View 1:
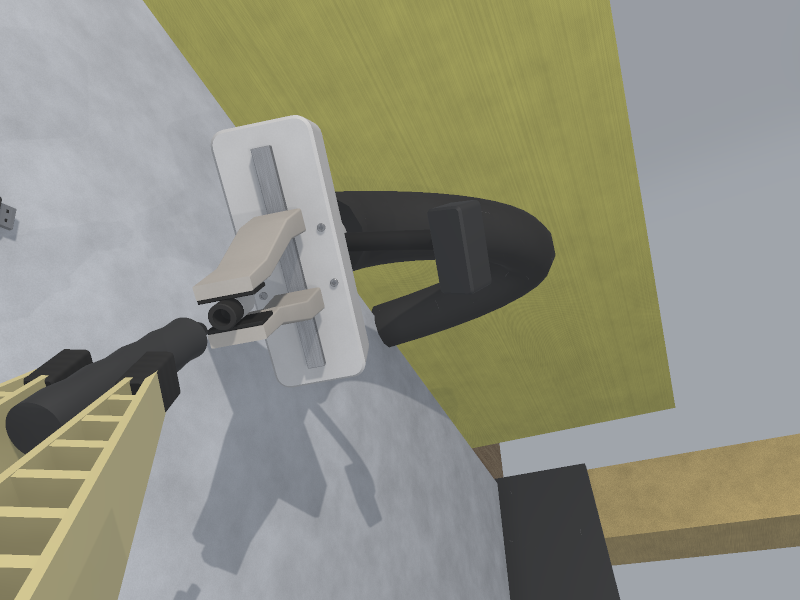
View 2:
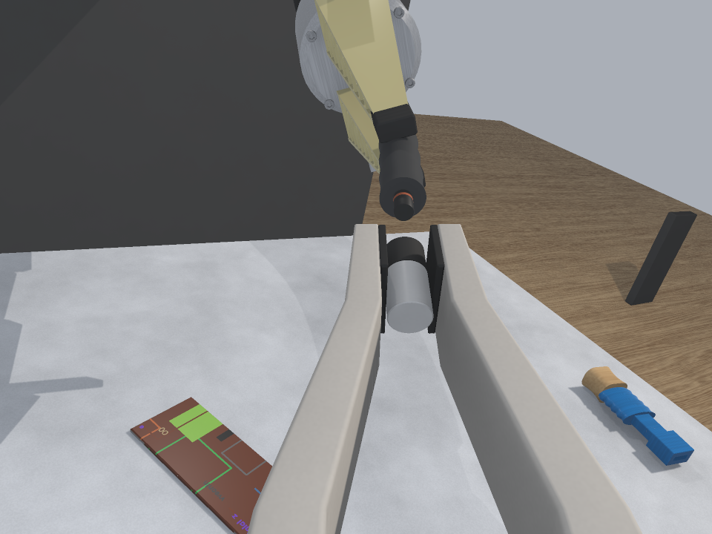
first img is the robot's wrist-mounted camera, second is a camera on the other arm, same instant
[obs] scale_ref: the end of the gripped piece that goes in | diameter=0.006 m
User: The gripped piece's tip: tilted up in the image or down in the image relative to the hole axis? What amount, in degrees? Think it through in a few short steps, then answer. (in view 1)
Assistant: Tip at [199, 330]
50 mm back along its center line: [93, 395]
If it were straight, that would be at [113, 397]
The difference has a component of 1.9 px up in the image
At about 3.86 px/mm, that's 1.9 / 3.86 = 0.5 mm
Its tail end leans asin(0.5 / 50) = 1° that way, so its tip points down in the image
Answer: 1 degree down
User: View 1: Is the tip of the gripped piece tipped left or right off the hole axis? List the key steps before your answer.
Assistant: Tip at [199, 330]
50 mm back along its center line: [93, 395]
If it were straight, that would be at [113, 397]
The difference has a component of 20.1 px left
At about 4.15 px/mm, that's 20.1 / 4.15 = 4.8 mm
Its tail end leans asin(4.8 / 50) = 6° that way, so its tip points right
Answer: Right
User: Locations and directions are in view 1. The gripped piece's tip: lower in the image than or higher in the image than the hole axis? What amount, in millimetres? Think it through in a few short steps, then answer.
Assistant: Tip at [199, 330], hole at [221, 317]
Gap along the axis ≈ 18.1 mm
Pushed straight in, it lands at [219, 314]
Its miss has a component of 3.0 px up in the image
Scale that way ≈ 2.54 px/mm
Offset = 3.0 / 2.54 = 1.2 mm
Answer: 1.2 mm higher
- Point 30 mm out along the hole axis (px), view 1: [186, 345]
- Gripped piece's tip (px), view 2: [403, 212]
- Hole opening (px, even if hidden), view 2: [403, 251]
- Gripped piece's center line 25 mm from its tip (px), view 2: [400, 173]
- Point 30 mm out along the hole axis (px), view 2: [397, 188]
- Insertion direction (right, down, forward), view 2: [0.00, 0.66, -0.75]
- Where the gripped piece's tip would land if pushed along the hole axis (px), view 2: [408, 253]
